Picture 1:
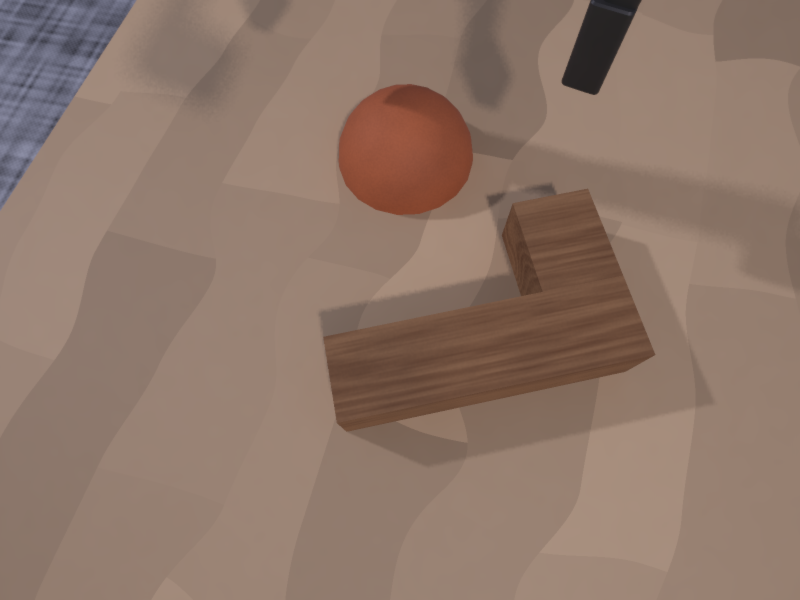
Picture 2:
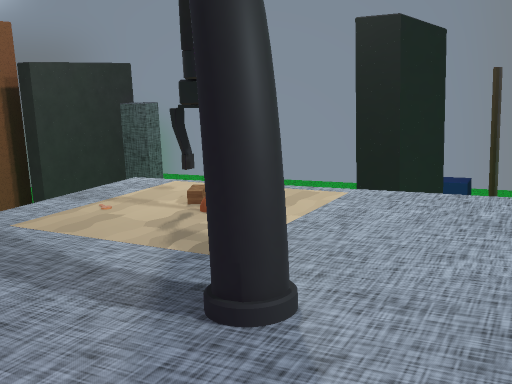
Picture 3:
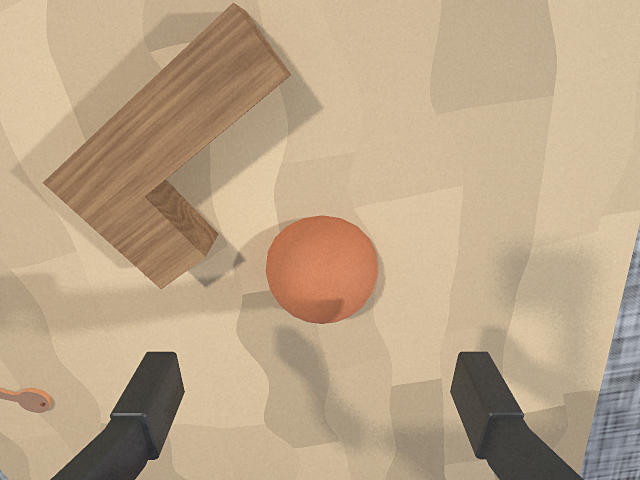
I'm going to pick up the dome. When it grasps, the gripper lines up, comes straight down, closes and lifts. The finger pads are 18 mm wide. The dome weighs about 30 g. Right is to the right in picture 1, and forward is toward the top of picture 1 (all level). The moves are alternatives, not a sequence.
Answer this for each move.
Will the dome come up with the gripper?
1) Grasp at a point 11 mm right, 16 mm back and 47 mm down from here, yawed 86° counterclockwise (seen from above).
No
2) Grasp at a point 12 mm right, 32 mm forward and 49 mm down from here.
No
